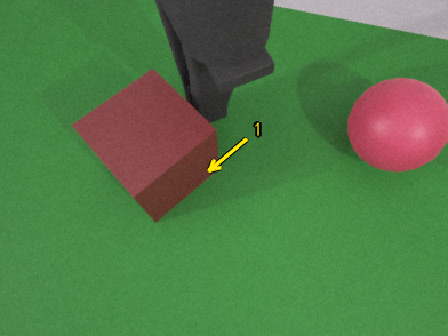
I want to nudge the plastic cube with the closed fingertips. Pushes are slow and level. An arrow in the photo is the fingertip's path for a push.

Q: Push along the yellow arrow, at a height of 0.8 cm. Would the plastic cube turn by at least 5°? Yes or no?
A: Yes
